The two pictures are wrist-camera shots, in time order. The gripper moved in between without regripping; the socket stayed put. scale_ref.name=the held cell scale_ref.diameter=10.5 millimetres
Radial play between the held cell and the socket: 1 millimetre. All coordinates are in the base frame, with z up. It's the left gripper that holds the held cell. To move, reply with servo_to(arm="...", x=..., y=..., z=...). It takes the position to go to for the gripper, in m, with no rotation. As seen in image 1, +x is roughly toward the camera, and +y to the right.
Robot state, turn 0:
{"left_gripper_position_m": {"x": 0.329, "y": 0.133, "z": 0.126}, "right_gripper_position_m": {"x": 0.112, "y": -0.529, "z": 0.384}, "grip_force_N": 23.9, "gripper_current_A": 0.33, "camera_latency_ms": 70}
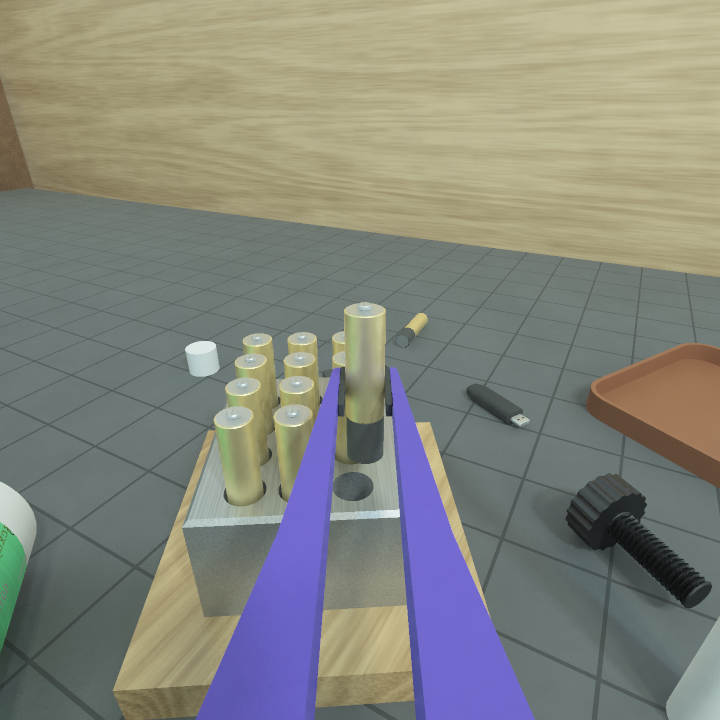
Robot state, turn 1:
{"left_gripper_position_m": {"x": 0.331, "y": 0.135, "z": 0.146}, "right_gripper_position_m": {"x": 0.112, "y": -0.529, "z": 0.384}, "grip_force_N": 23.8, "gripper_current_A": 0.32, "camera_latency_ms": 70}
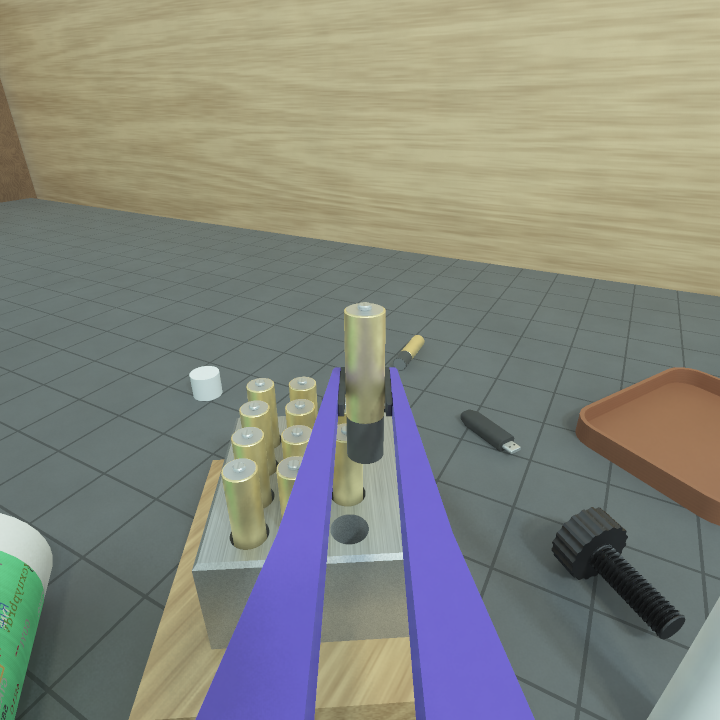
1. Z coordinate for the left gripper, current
0.146 m
